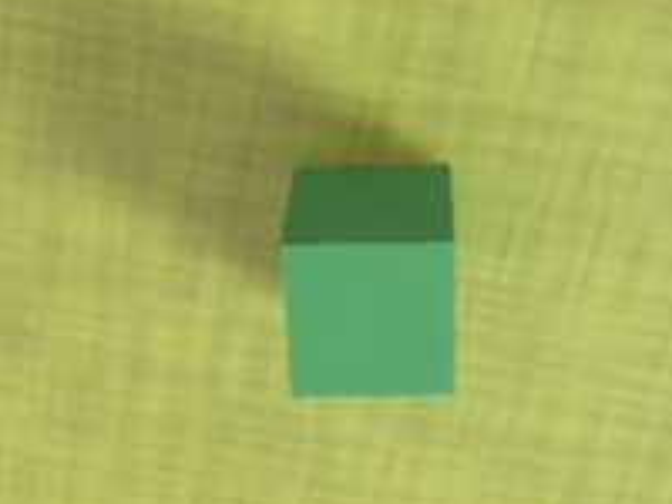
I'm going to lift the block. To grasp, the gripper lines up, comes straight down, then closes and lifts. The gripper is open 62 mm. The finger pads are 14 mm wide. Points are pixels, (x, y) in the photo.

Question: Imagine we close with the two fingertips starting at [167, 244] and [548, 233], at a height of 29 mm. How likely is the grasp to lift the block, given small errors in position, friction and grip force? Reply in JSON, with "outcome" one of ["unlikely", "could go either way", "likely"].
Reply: {"outcome": "could go either way"}
